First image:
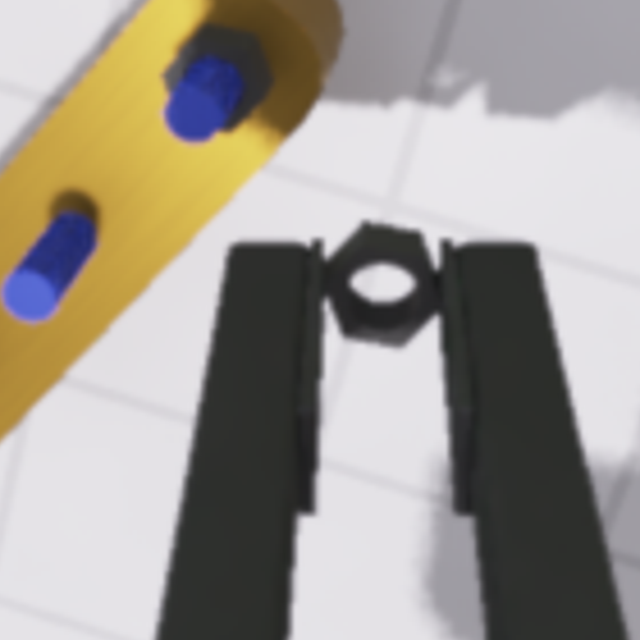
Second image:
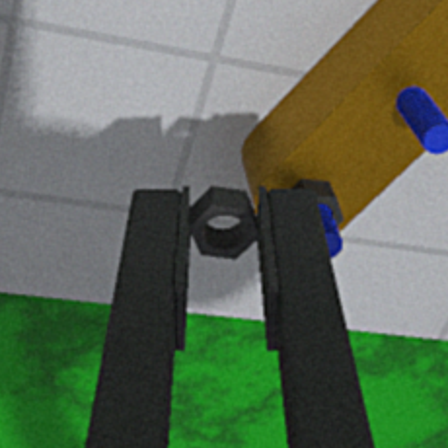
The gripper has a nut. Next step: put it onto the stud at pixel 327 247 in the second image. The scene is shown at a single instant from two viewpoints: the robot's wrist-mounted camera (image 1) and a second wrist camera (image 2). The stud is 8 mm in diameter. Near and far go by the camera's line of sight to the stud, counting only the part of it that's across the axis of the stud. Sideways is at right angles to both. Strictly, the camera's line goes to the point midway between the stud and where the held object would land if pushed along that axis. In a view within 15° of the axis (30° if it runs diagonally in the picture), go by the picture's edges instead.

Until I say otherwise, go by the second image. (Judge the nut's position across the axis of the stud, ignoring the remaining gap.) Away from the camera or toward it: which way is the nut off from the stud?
toward
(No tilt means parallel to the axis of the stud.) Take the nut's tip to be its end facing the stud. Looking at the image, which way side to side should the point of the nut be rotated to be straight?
Left
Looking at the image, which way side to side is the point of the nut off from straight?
Right
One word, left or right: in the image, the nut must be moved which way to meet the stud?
right
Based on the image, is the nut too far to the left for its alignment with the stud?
Yes
